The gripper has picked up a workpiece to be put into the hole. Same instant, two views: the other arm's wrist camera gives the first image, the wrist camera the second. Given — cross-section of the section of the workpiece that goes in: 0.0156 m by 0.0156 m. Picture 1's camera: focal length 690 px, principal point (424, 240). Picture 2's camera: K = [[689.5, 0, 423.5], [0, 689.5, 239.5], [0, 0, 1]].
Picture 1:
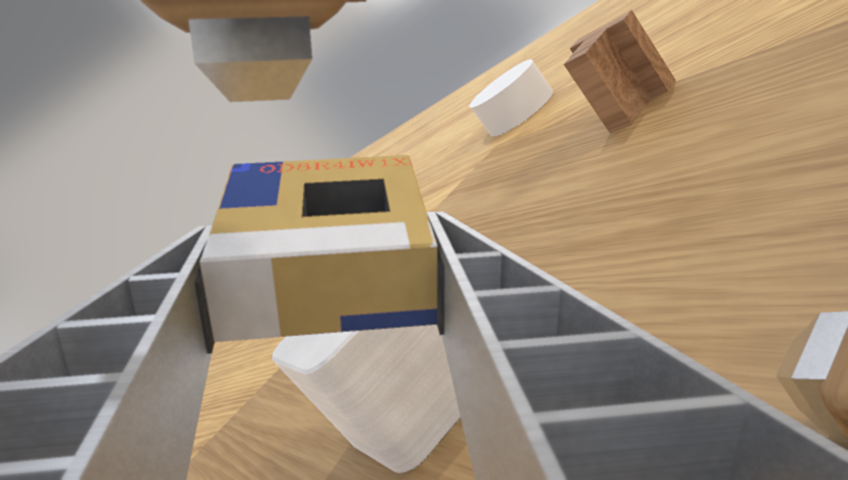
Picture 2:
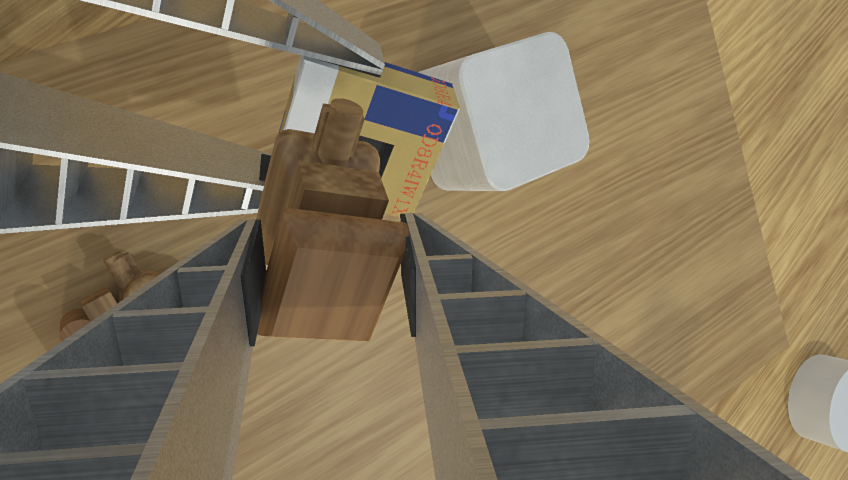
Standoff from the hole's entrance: 0.024 m
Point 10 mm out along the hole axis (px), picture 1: (341, 146)
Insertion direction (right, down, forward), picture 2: [-0.10, -0.60, 0.79]
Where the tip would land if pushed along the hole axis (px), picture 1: (279, 243)
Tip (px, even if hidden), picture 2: (302, 155)

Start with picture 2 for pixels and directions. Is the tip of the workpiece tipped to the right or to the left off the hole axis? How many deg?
9 degrees left

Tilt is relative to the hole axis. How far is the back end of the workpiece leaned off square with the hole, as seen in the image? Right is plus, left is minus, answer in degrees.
9°
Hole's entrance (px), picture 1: (345, 196)
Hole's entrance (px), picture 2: (357, 161)
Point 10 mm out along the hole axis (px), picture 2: (358, 181)

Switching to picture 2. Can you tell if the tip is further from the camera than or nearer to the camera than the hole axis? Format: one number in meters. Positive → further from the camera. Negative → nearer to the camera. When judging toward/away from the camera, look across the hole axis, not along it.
-0.016
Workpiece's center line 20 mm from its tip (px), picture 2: (314, 207)
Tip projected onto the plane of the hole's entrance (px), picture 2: (306, 107)
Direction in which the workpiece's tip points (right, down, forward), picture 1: [0.03, 0.95, 0.32]
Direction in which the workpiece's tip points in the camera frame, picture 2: [-0.25, -0.63, 0.74]
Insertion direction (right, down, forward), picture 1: [0.01, 0.89, 0.46]

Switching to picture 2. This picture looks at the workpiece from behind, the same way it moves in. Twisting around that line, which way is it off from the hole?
Counterclockwise.
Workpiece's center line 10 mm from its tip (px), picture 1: (255, 26)

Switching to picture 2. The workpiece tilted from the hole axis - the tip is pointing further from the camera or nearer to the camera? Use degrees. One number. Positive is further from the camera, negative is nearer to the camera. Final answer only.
-3

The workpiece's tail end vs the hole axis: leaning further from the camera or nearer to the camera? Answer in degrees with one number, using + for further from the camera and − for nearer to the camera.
3

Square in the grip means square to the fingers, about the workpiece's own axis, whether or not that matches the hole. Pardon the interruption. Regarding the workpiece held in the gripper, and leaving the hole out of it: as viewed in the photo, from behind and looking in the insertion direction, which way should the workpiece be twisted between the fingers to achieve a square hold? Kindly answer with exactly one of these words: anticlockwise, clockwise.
anticlockwise

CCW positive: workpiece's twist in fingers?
-18°

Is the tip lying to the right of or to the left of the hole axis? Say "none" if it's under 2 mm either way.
Left

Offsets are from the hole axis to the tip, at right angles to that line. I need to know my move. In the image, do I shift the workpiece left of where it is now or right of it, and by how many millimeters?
Right of it, 13 mm
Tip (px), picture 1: (262, 97)
